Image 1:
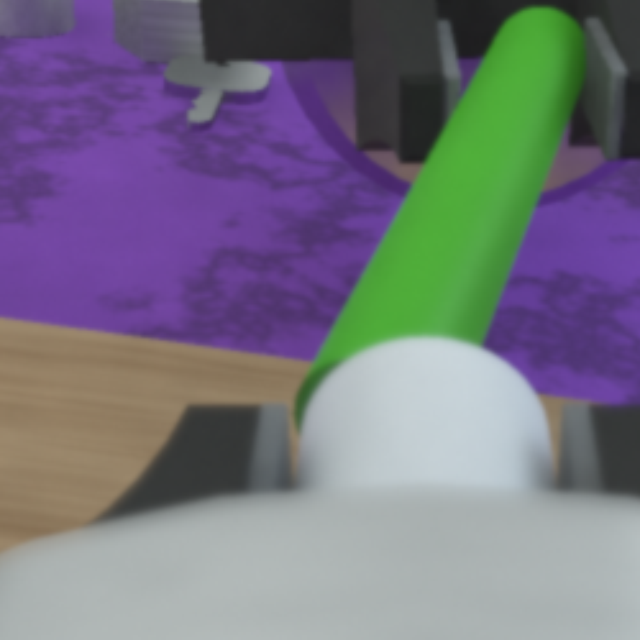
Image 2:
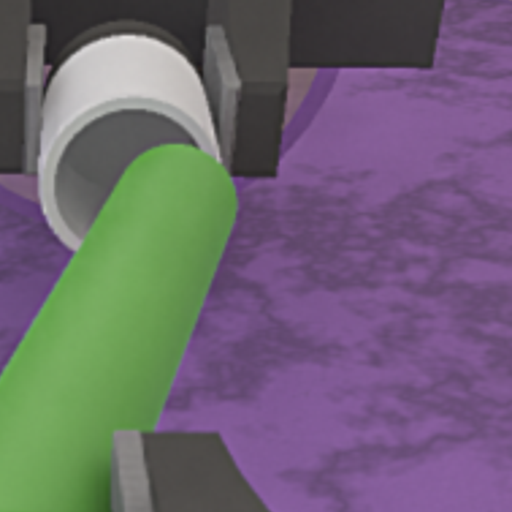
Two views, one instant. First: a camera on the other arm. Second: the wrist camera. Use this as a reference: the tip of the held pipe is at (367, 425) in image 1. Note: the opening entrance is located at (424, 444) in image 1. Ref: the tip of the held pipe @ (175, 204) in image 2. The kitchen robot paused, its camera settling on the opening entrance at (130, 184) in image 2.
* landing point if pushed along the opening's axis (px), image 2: (173, 190)
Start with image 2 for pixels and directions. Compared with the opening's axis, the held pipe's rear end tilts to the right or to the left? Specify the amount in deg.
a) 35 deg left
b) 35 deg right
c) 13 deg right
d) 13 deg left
d
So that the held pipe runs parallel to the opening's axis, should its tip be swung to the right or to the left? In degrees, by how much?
left, 13 deg
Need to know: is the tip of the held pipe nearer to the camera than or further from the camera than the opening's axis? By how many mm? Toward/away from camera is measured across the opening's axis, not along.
further, 1.6 mm
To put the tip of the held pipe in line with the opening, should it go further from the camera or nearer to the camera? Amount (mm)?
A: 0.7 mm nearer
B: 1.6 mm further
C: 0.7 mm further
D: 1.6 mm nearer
D
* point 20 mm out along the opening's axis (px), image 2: (137, 256)
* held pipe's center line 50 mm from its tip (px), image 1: (479, 188)
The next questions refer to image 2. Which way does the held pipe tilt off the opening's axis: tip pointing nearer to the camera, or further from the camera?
further
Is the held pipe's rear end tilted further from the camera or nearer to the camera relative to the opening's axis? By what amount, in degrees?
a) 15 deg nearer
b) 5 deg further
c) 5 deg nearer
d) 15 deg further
c
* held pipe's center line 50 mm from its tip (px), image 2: (79, 400)
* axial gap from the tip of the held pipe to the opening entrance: 4.0 mm
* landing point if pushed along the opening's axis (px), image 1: (366, 450)
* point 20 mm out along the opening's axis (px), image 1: (424, 332)
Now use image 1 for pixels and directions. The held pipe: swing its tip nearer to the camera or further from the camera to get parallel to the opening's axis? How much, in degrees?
nearer, 3 deg
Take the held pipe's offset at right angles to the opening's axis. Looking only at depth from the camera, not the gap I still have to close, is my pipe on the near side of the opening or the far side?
It's on the far side.
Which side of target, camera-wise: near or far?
Far.
